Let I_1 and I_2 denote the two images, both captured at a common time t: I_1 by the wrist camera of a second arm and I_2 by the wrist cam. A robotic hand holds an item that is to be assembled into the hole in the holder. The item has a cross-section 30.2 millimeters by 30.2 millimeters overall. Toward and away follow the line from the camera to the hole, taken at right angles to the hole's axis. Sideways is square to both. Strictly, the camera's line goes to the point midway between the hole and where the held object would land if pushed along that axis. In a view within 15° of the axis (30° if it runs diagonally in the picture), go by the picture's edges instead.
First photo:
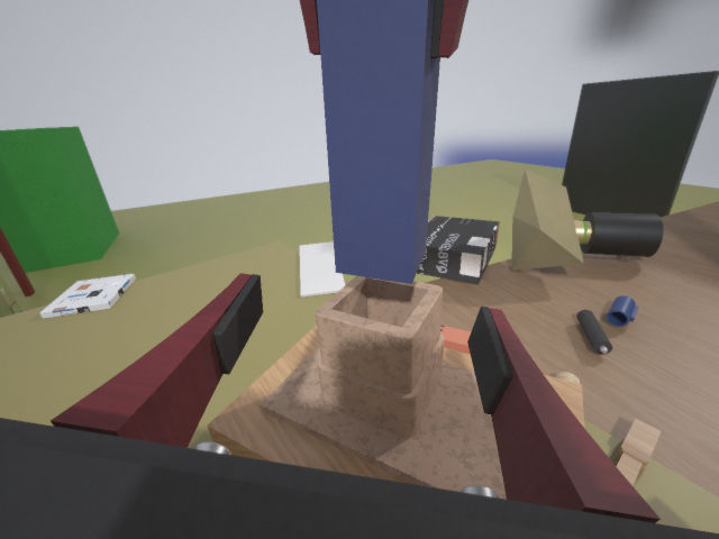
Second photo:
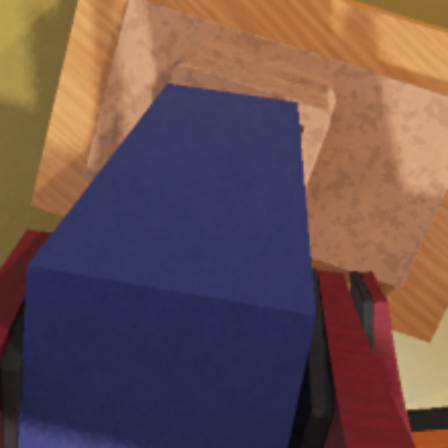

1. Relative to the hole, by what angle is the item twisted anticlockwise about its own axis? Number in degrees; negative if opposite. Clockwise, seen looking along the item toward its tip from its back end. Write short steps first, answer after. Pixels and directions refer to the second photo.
Across its tip, its midline runs from (159,145) to (286,164)
Matched to the hole, that would run from (161,135) to (283,174)
So it's rolled about 9° anticlockwise
Final answer: +9
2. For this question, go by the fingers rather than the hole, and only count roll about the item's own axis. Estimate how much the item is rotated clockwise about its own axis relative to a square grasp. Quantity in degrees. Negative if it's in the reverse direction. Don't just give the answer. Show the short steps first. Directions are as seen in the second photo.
Across its tip, its midline runs from (159,145) to (286,164)
Square in the fingers, that would run from (159,145) to (286,164)
So it's rolled about 0°
Final answer: 0
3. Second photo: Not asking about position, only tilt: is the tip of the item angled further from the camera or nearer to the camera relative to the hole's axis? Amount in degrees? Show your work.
If it were straight, the item would be seen about 15° from end-on
It's seen about 17° from end-on
Its back end leans 17 - 15 = 2° further from the camera, so its tip points nearer to the camera
Final answer: Nearer, 2 deg
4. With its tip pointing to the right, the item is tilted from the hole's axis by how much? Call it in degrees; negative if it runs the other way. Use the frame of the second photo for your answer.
-3
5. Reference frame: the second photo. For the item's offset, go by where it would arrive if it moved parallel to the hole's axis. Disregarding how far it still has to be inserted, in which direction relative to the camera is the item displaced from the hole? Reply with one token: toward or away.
toward
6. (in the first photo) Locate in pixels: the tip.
(383,260)
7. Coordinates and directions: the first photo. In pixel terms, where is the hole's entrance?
(381,299)
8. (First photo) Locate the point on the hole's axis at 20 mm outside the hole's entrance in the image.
(380,255)
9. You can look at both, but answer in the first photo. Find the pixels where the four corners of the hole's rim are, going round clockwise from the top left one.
(331,309), (366,277), (428,289), (401,327)
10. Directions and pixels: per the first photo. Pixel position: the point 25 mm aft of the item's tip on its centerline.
(383,202)
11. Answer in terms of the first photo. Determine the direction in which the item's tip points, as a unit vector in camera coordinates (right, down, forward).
[0.03, 0.88, 0.47]
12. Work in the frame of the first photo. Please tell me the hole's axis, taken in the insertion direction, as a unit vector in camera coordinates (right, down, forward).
[0.05, 0.90, 0.43]
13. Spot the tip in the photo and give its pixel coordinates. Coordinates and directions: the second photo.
(222,155)
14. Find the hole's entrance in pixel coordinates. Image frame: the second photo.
(228,163)
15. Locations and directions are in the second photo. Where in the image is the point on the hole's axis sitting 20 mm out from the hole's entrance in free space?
(218,184)
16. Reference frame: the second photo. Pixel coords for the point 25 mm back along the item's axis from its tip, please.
(213,189)
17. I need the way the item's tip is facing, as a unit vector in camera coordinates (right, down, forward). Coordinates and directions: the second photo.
[0.15, -0.35, 0.93]
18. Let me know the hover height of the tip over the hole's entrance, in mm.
14.9 mm
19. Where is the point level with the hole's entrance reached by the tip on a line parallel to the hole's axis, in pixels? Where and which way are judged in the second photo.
(229,140)
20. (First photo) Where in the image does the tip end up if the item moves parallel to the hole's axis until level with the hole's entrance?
(384,292)
